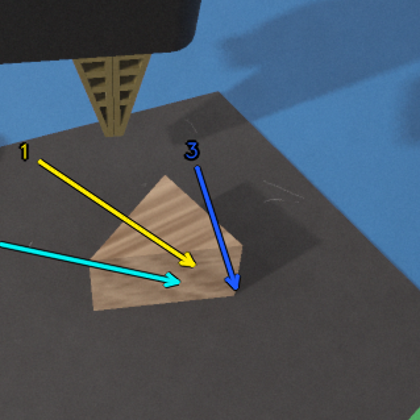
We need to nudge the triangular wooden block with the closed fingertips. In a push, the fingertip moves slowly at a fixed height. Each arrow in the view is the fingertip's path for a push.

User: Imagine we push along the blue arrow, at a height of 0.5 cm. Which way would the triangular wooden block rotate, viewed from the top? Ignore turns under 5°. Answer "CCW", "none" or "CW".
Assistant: CW
